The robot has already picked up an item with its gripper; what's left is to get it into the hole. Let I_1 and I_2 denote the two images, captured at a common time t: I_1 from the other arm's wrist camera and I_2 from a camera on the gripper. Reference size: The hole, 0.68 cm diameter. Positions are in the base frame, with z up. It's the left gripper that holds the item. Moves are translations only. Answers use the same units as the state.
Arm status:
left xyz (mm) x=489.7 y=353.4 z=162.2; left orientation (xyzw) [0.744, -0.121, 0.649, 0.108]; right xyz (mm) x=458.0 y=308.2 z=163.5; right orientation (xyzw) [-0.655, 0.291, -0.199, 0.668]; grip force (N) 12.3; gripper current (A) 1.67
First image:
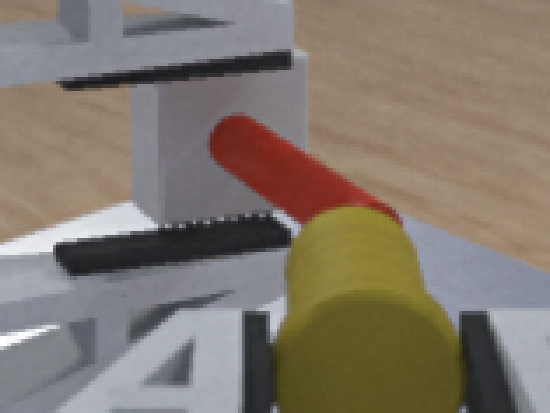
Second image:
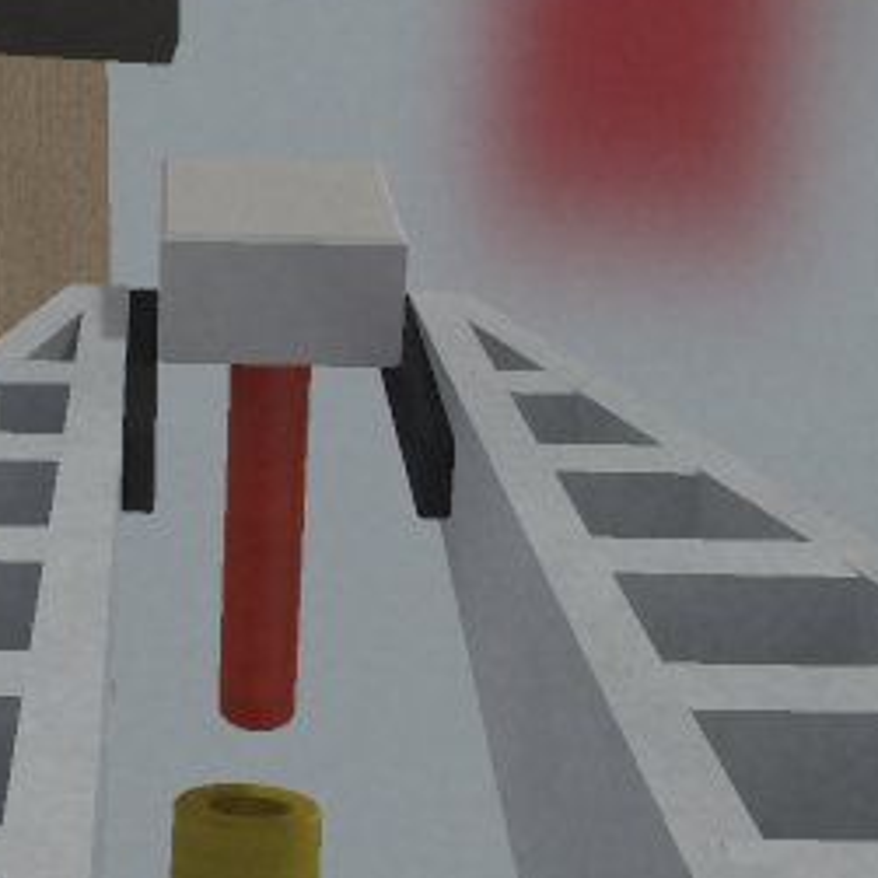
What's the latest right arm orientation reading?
[-0.655, 0.291, -0.199, 0.668]
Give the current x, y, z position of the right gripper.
x=458.0 y=308.2 z=163.5
